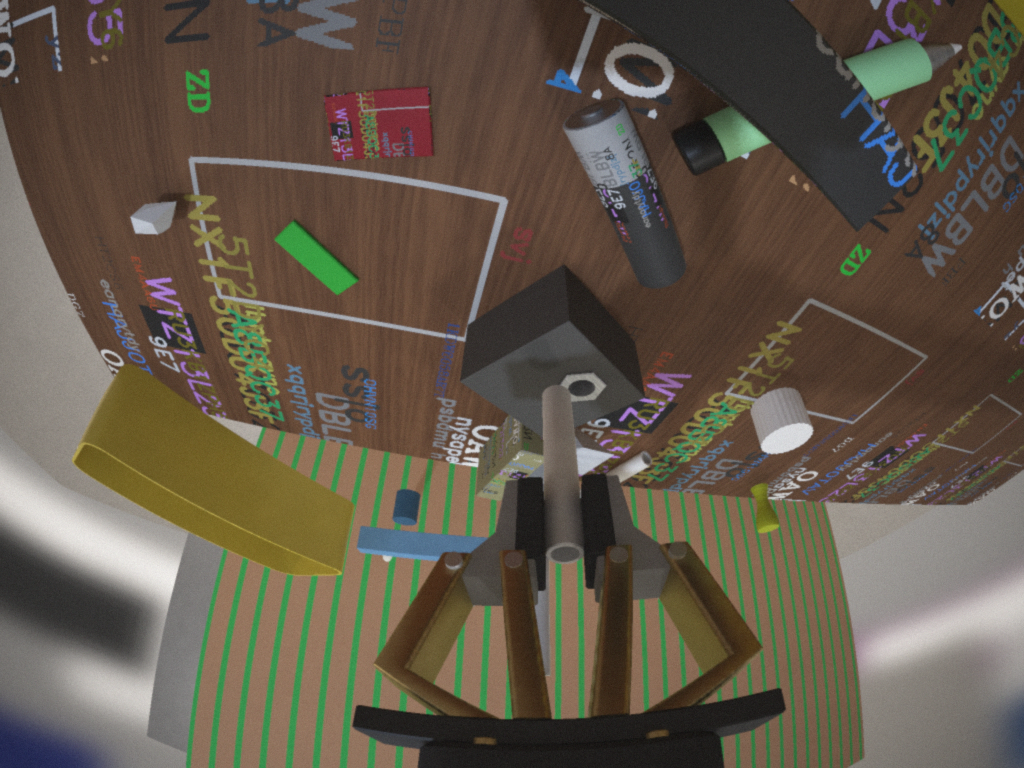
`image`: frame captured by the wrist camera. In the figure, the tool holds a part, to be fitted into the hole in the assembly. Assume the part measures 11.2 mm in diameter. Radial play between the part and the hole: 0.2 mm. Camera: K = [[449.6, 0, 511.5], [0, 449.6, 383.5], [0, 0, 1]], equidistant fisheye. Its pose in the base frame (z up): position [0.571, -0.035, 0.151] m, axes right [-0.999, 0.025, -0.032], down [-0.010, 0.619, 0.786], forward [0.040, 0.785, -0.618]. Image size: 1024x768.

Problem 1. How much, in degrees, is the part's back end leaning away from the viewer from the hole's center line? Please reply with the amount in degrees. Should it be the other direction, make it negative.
-16
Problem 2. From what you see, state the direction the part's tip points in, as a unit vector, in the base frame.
[0.00, 0.27, -0.96]
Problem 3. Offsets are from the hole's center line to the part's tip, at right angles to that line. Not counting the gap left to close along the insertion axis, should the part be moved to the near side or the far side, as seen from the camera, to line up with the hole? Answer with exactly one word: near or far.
far
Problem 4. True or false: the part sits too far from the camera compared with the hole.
False
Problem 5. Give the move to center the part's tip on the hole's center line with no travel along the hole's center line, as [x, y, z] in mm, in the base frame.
[-11.3, 7.3, 0.0]
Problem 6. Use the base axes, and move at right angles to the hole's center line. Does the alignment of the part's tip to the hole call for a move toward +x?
no
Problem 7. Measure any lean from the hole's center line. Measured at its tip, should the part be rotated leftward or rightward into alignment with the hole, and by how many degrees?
Rightward, 2°
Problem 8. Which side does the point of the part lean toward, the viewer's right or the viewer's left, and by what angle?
The viewer's left, 2°
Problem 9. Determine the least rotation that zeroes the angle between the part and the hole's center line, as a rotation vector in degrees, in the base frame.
[-16, 0, 0]
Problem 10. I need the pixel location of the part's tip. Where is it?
(556, 396)
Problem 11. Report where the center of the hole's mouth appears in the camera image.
(581, 388)
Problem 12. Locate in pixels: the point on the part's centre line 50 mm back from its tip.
(562, 495)
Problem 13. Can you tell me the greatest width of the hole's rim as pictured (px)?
27 px
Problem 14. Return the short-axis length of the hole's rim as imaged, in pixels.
17 px
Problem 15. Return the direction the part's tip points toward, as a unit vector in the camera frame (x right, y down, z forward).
[0.04, -0.59, 0.81]
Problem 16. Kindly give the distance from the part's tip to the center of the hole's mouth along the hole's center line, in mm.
9.8 mm
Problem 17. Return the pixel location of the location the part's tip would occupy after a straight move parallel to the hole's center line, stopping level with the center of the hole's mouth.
(555, 377)
